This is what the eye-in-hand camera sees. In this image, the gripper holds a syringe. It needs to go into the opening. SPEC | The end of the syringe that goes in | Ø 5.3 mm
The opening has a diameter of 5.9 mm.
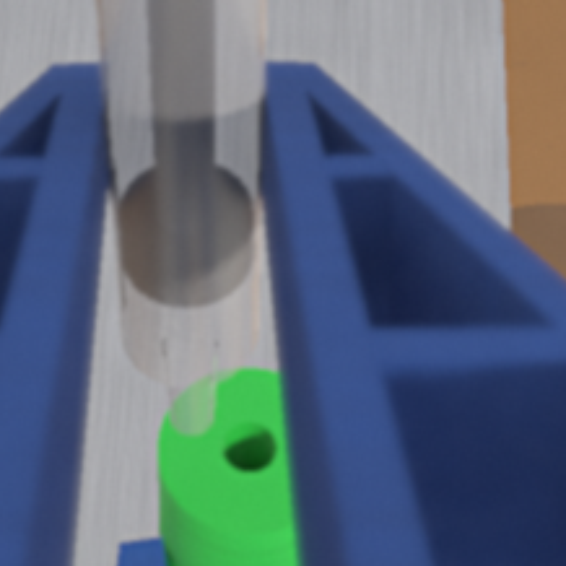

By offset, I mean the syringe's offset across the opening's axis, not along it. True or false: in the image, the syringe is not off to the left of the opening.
False

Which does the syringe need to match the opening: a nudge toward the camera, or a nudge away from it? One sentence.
It needs a nudge away from the camera.

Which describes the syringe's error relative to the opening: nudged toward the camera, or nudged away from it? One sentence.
It's nudged toward the camera.
